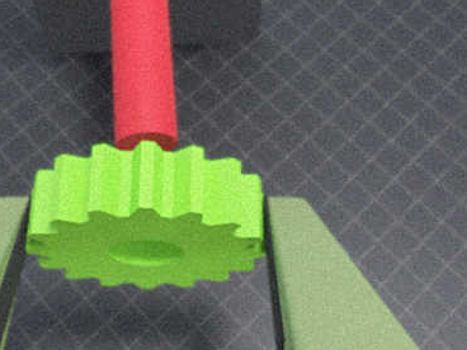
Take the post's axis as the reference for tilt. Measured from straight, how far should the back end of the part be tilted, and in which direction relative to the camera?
3°, away from the camera
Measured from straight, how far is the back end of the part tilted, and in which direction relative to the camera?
3°, toward the camera
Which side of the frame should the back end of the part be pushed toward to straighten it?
Right
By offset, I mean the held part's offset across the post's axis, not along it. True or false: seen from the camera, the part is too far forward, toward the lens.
True
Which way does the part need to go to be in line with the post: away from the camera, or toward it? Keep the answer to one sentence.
It needs to go away from the camera.
